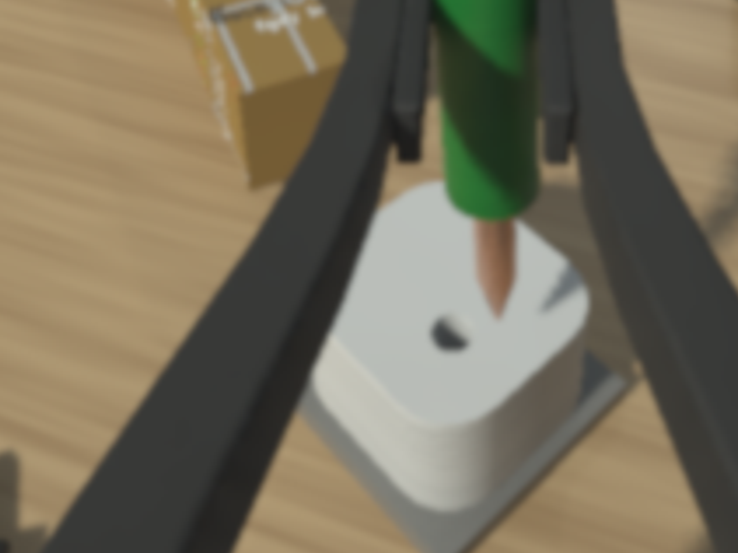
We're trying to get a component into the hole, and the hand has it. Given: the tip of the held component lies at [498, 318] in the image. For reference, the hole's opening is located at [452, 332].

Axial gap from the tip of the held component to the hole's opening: 6.4 mm
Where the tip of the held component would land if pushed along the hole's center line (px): [497, 353]
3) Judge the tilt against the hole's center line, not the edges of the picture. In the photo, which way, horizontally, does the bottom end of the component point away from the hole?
Right
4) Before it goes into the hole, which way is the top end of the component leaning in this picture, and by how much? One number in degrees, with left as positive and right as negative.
3°
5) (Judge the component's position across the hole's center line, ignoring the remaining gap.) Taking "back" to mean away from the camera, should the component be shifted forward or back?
back
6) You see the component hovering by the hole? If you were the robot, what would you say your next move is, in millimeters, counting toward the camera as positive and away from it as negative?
-2.8 mm
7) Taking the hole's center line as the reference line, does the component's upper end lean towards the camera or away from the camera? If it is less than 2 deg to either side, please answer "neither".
Away
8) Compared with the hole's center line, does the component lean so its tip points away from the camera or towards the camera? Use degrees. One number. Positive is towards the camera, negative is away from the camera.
3
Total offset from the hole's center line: 6.1 mm
